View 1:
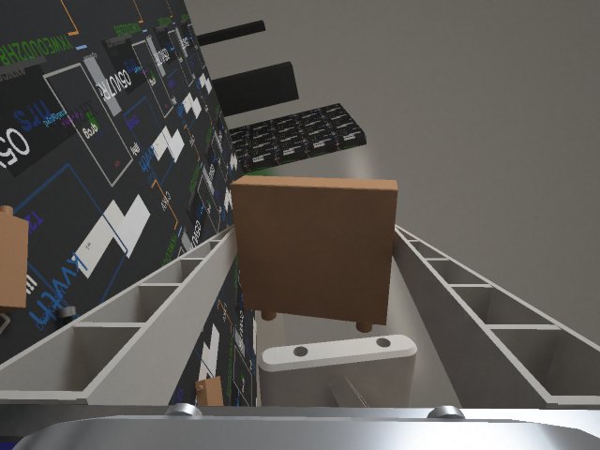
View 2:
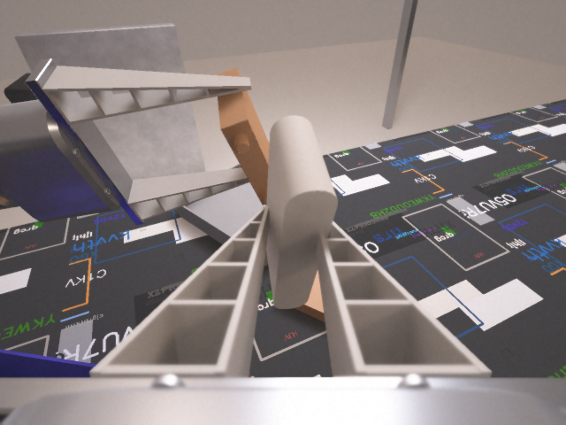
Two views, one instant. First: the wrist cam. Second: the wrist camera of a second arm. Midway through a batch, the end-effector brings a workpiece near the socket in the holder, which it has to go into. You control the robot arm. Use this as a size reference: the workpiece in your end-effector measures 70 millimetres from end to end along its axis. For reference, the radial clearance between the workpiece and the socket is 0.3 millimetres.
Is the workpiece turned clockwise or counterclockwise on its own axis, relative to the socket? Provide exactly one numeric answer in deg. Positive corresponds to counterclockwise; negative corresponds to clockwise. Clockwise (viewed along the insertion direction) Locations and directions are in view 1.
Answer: -21
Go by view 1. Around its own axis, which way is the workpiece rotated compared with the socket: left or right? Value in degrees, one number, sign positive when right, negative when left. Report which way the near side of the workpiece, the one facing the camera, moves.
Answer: -21
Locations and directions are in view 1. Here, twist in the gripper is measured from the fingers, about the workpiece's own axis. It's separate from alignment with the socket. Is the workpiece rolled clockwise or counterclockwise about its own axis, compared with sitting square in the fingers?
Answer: Clockwise
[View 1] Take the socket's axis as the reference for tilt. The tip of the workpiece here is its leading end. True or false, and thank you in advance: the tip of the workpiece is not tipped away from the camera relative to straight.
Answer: False
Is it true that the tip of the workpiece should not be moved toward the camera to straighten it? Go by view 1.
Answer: No
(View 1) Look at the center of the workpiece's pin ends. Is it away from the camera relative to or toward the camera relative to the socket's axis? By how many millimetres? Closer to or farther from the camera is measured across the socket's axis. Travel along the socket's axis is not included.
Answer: 15.1 mm toward
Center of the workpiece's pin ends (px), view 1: (315, 322)
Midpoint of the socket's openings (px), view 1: (342, 346)
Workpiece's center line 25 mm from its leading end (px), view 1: (314, 278)
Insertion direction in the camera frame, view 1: [0.01, 0.94, 0.34]
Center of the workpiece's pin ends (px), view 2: (258, 178)
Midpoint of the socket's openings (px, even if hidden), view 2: (286, 188)
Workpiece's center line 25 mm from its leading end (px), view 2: (252, 152)
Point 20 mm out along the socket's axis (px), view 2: (280, 161)
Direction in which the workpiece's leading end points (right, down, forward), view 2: [0.20, 0.75, -0.63]
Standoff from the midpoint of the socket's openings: 26.3 mm
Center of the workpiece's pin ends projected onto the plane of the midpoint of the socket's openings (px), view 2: (262, 212)
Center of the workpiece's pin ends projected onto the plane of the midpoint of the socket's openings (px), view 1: (315, 365)
